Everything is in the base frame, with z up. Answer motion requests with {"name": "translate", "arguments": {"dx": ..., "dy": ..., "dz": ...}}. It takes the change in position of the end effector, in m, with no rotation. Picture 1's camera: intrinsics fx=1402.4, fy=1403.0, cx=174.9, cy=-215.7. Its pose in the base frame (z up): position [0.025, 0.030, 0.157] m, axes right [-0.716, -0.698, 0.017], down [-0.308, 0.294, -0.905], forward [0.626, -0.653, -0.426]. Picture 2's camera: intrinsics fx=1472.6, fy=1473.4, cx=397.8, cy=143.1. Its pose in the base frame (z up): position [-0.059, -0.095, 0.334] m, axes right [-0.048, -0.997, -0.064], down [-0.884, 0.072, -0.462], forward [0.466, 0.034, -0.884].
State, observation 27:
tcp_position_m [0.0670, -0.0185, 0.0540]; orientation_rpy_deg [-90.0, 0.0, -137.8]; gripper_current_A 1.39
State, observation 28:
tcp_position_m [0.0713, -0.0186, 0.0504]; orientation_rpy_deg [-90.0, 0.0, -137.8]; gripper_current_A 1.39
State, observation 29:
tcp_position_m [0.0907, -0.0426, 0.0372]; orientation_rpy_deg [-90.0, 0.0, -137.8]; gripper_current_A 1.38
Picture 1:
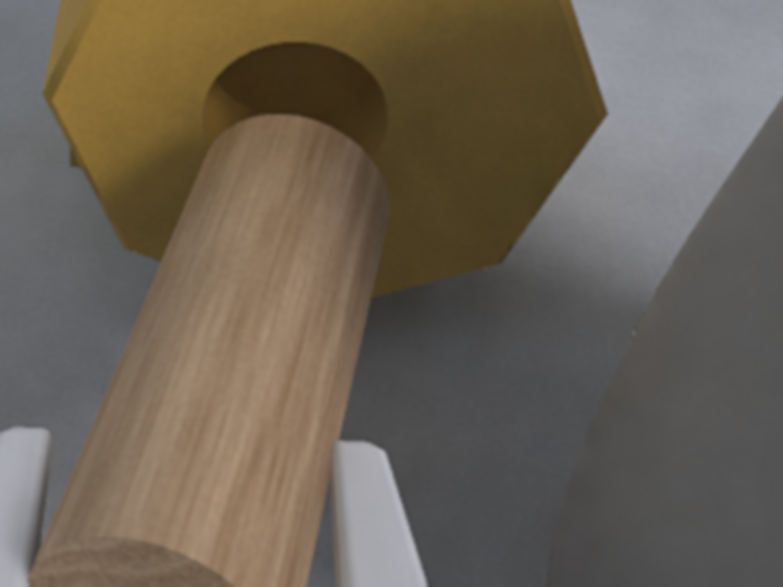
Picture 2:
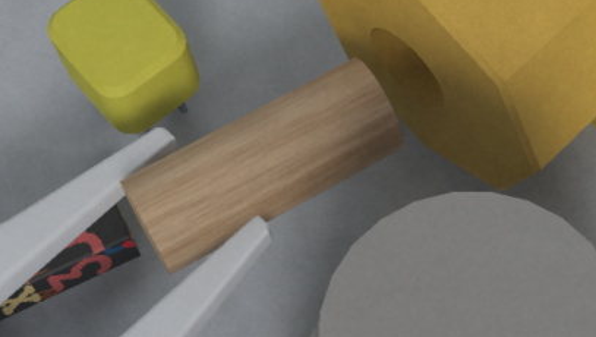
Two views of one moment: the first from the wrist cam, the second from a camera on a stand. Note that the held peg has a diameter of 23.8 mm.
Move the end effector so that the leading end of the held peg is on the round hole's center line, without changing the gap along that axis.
{"name": "translate", "arguments": {"dx": -0.0002, "dy": -0.0002, "dz": 0.0042}}
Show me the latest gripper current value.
1.38 A
